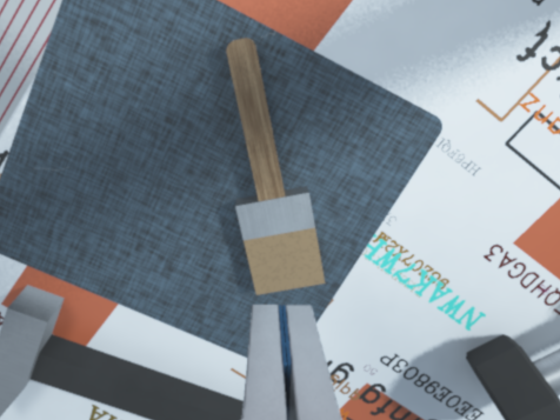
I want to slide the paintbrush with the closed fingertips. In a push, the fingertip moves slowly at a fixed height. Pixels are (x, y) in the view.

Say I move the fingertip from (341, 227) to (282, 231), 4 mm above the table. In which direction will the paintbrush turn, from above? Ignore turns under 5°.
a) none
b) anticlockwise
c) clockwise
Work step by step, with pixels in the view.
In the view, it goes mostly left.
The center of mass is at (272, 198).
The push's line passes below the center of mass.
Pushing left, below the center of mass, turns it clockwise.
Answer: c
